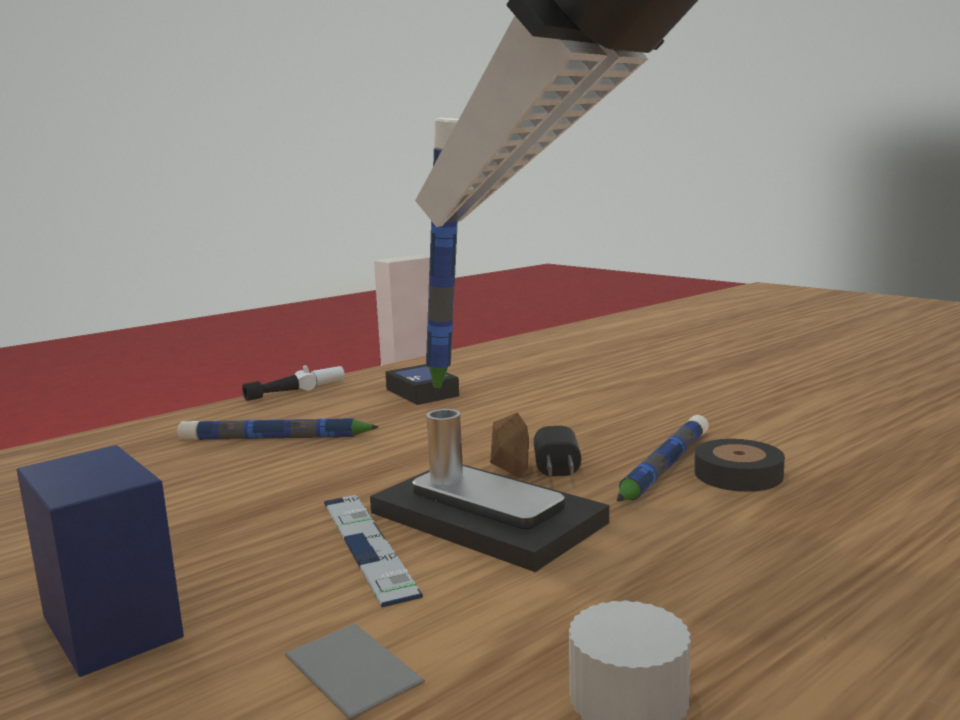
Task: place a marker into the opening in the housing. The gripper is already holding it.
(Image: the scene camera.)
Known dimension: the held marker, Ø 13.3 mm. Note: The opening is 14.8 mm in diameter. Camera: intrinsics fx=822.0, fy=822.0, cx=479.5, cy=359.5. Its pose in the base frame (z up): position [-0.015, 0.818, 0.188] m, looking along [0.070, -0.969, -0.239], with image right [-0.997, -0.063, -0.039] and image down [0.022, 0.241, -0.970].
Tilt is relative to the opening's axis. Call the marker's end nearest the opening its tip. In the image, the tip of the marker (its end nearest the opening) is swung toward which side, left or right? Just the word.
left

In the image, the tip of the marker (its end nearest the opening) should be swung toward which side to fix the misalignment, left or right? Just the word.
right

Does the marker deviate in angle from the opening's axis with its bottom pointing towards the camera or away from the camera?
Away

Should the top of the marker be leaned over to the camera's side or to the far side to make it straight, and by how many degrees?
To the far side, 6.8 degrees.

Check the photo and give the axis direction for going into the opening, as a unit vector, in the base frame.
[0.00, 0.00, -1.00]

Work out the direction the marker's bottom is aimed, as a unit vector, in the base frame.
[0.10, -0.11, -0.99]

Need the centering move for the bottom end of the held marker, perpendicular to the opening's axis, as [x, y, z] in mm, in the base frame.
[-3.0, 1.5, 0.0]
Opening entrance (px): (443, 414)
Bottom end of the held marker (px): (437, 394)
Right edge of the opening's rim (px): (457, 413)
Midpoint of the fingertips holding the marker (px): (438, 210)
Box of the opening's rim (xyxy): [429, 410, 457, 418]
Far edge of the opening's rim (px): (443, 410)
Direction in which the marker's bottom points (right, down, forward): [-0.06, 0.94, 0.35]
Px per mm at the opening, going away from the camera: 0.6
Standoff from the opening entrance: 10.7 mm
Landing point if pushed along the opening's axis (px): (438, 413)
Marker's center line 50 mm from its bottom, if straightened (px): (432, 302)
